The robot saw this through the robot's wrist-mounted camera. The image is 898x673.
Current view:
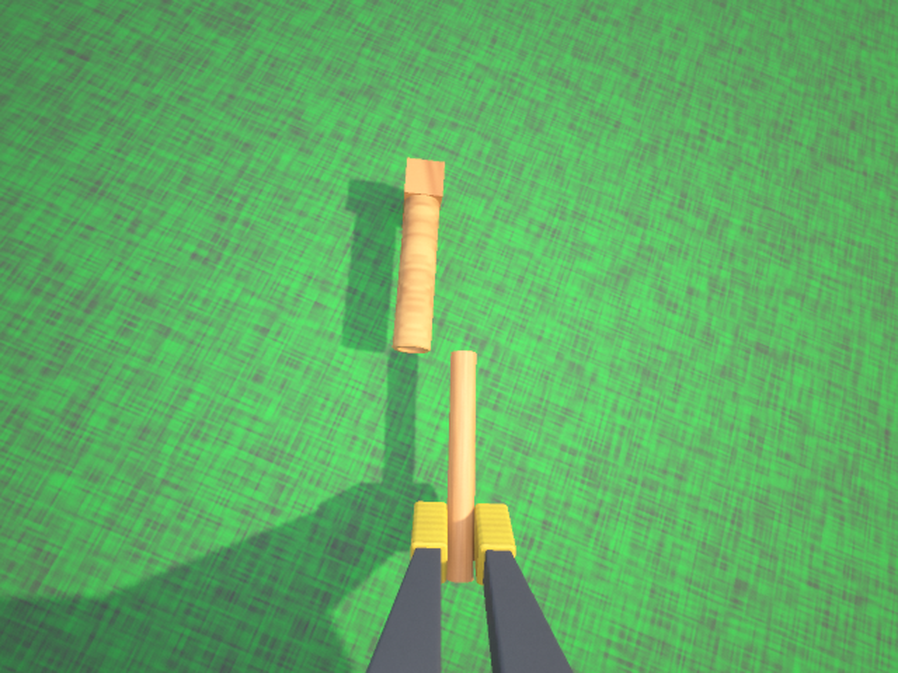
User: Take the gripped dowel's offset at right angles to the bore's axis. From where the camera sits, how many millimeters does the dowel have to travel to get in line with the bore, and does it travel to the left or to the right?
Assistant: 15.5 mm, to the left
